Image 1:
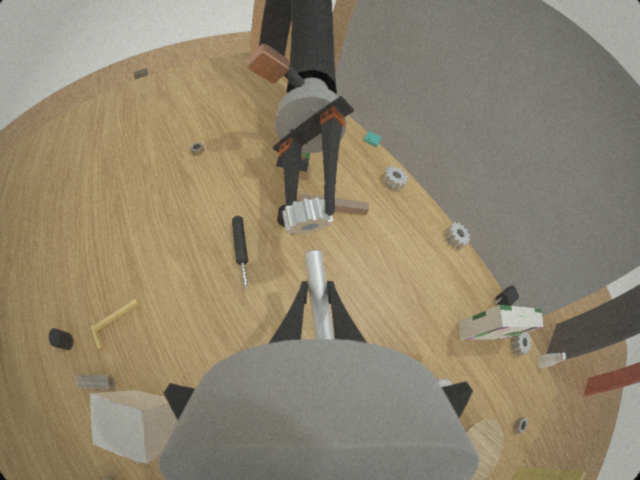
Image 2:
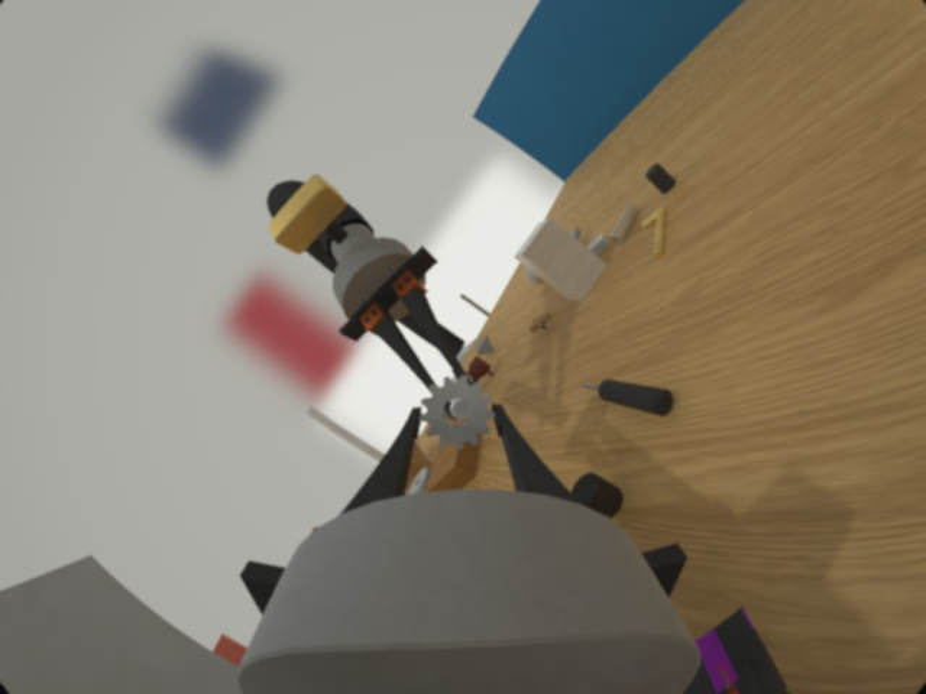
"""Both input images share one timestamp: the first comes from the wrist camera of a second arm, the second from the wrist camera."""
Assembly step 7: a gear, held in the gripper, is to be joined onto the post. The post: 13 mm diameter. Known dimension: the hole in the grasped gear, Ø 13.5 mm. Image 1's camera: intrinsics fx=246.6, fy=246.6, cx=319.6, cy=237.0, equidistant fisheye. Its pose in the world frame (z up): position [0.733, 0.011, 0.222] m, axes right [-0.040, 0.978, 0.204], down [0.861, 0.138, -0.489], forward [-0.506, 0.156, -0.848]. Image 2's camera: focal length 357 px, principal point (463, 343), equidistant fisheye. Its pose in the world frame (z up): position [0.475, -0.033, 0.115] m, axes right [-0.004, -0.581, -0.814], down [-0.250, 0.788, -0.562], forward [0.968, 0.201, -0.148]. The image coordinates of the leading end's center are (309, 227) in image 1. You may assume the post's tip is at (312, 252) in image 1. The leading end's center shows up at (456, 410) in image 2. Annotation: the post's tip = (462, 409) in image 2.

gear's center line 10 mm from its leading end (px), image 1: (306, 214)
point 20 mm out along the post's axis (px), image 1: (309, 226)
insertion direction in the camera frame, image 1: [0.14, 0.93, -0.33]
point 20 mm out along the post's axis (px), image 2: (462, 416)
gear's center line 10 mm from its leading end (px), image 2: (457, 412)
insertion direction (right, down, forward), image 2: [-0.01, 0.01, 1.00]
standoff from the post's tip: 18 mm
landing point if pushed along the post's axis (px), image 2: (457, 404)
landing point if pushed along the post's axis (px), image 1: (313, 250)
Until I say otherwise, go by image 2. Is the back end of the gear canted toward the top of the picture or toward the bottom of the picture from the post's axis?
up
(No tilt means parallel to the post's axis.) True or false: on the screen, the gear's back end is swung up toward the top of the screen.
True
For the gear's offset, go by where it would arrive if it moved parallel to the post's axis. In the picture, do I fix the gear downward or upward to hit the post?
Fix it downward in the picture.
